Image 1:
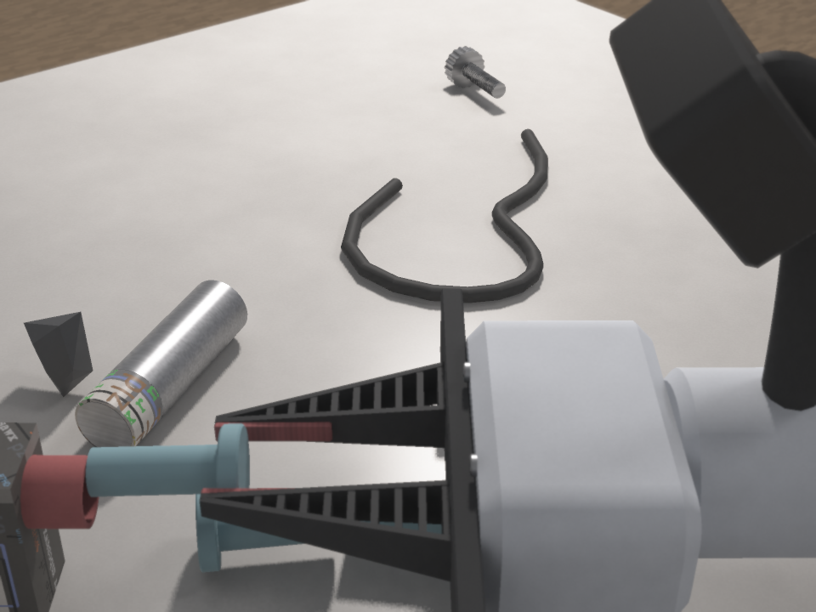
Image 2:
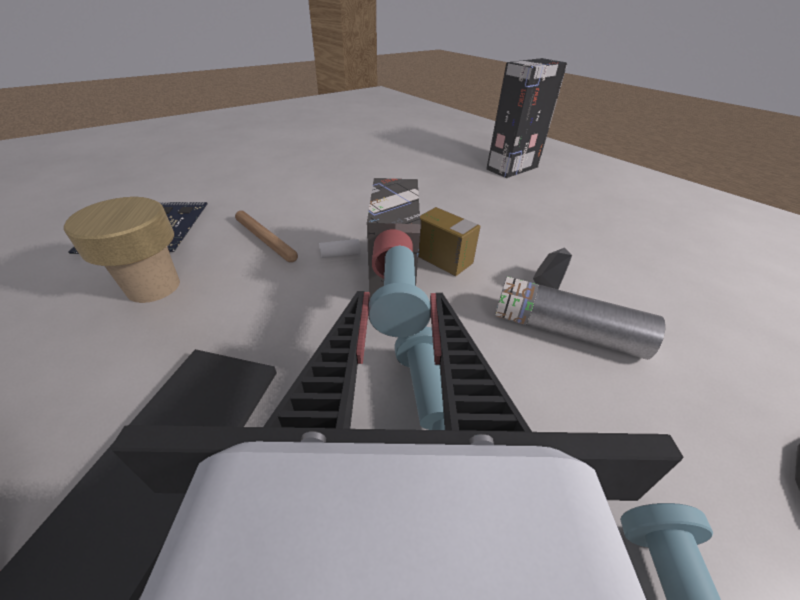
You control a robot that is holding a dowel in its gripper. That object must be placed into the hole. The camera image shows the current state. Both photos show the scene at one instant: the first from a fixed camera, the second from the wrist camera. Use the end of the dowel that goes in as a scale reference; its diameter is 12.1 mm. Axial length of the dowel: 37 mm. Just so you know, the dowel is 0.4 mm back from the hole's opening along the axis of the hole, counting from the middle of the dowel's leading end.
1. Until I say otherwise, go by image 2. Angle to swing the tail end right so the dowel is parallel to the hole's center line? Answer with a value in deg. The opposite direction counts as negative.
-1

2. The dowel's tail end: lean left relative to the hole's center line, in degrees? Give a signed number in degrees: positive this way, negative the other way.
-1

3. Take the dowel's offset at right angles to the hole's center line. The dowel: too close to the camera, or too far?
Too close

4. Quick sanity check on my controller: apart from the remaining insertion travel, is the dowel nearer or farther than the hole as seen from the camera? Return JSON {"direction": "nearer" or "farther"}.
{"direction": "nearer"}

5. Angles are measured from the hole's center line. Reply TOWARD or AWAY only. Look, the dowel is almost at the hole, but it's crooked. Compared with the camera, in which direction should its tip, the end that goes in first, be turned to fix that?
TOWARD

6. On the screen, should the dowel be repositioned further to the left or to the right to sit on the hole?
It should be repositioned further to the left.
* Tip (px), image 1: (92, 472)
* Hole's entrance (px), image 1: (90, 492)
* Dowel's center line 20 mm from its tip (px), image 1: (173, 470)
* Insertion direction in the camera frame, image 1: [-1.00, -0.01, -0.01]
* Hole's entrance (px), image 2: (392, 264)
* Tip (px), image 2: (399, 257)
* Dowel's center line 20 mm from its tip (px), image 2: (399, 286)
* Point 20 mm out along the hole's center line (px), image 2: (391, 294)
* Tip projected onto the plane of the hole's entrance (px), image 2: (399, 257)
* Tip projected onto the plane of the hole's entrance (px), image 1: (91, 472)

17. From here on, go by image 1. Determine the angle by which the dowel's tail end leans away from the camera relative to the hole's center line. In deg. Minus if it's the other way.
-1
